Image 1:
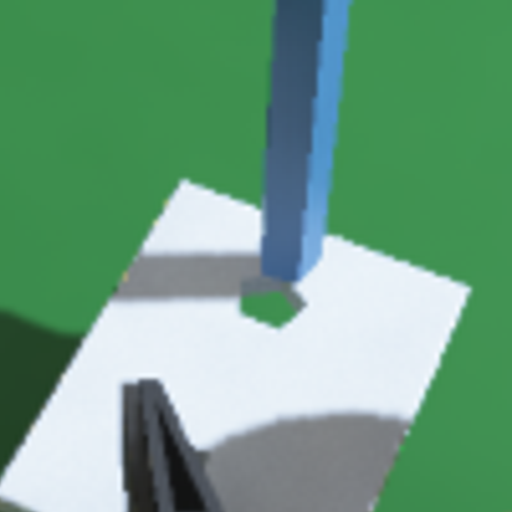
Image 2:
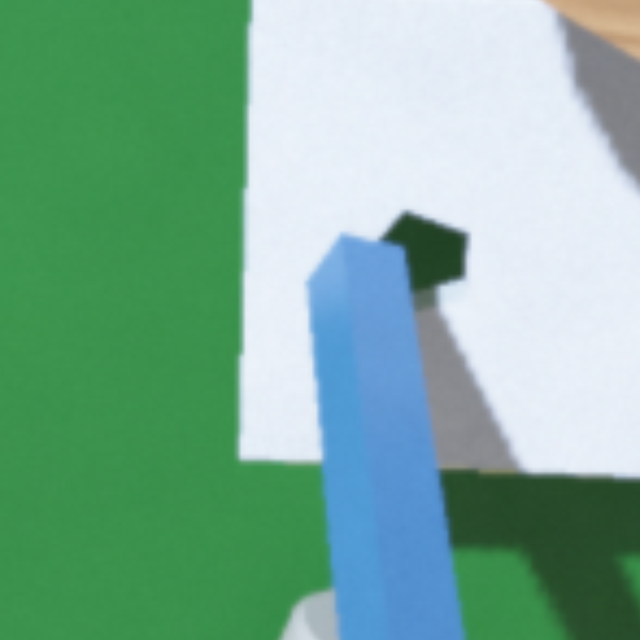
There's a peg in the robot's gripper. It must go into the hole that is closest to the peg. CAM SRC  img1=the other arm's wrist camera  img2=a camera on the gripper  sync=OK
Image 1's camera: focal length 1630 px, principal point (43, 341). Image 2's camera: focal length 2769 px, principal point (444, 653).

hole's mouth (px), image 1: (270, 300)
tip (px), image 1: (287, 258)
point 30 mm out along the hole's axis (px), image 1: (299, 163)
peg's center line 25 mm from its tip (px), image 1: (296, 147)
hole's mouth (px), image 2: (419, 264)
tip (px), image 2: (360, 278)
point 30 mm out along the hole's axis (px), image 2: (424, 411)
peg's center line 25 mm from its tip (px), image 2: (377, 420)
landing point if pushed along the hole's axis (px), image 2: (360, 261)
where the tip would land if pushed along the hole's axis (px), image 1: (284, 274)
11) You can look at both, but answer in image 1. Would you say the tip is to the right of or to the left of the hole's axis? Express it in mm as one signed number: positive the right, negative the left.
1
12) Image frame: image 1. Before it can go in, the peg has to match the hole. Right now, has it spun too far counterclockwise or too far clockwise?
counterclockwise
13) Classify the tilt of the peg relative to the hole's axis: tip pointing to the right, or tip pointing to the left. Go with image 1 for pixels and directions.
right
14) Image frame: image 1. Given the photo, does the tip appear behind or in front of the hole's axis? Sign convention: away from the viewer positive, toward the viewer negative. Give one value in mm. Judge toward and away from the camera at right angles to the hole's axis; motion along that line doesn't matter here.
5
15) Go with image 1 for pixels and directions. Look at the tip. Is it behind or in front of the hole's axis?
behind
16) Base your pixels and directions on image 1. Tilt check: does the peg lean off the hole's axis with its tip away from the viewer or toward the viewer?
away
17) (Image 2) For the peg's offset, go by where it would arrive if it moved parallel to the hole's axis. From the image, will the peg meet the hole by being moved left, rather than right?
No
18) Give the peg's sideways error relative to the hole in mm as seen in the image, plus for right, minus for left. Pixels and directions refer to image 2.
-6 mm
